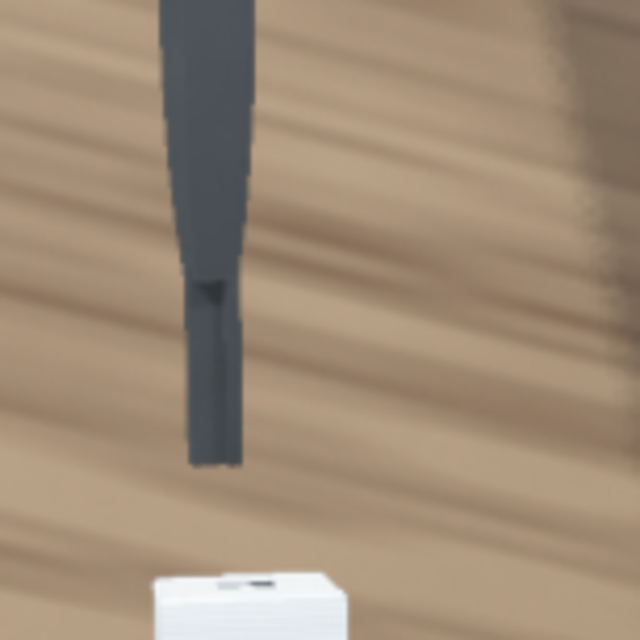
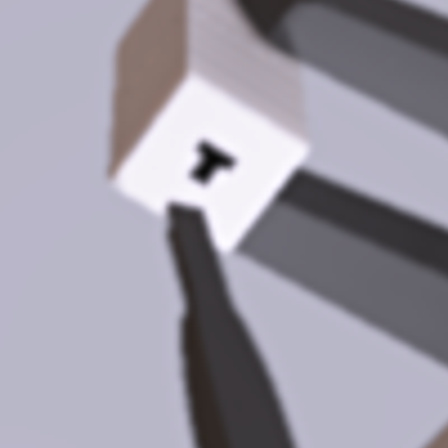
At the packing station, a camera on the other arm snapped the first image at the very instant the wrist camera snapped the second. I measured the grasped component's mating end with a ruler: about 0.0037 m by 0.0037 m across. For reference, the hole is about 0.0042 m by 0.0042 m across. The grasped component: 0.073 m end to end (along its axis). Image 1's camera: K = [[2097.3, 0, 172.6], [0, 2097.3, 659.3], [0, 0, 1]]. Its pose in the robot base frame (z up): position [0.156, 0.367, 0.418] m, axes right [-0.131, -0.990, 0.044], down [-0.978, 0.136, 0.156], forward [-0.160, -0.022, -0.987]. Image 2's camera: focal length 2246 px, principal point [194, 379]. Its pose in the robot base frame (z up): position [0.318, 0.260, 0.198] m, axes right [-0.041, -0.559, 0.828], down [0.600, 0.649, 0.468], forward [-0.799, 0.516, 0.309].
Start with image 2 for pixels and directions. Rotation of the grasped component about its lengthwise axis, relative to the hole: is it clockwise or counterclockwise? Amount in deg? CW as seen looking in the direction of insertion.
Hard to tell from this view: probably between 4° counterclockwise and 31° counterclockwise. A closer look or another angle would help.
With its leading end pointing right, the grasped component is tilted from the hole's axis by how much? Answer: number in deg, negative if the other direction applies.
-9
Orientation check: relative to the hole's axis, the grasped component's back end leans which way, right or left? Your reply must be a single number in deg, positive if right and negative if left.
+9
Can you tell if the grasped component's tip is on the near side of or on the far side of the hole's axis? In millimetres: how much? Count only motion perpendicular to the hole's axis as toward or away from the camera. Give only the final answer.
1 mm to the far side
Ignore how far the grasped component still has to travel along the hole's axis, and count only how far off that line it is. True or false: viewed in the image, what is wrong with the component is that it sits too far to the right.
False
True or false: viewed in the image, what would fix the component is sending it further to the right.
True
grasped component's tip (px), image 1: [213, 463]
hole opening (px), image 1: [245, 584]
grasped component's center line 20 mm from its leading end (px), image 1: [209, 203]
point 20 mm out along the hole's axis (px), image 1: [237, 324]
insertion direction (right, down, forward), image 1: [0.04, 0.99, 0.15]
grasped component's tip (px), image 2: [179, 218]
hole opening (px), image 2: [208, 165]
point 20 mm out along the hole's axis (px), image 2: [210, 268]
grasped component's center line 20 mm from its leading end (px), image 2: [216, 346]
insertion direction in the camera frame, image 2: [-0.01, -0.53, 0.85]
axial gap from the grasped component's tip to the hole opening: 9 mm
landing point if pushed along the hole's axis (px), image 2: [179, 171]
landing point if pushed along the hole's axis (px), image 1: [217, 583]
